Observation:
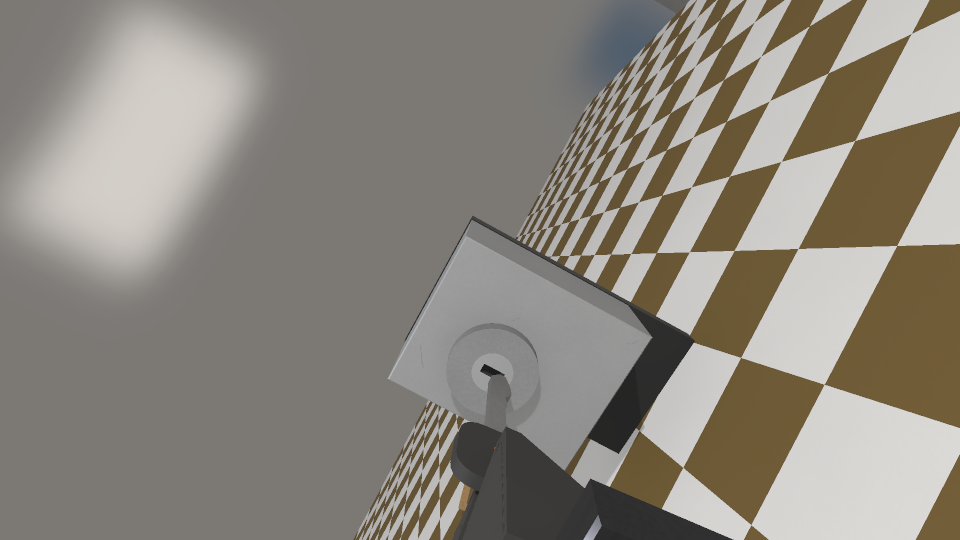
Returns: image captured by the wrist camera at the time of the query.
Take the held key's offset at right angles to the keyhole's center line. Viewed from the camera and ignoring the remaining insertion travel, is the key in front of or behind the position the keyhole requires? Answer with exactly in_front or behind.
behind
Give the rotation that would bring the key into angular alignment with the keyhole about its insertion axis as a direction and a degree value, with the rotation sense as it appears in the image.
clockwise 5 deg
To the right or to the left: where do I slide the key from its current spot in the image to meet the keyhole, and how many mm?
To the left, 2.5 mm
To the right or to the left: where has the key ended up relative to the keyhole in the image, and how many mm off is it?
To the right, 2.5 mm
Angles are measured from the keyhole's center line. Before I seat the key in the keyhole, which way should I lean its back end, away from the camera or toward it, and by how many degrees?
Toward the camera, by 2 degrees.
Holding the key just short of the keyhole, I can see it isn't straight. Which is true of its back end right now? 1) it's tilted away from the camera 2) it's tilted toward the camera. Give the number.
1
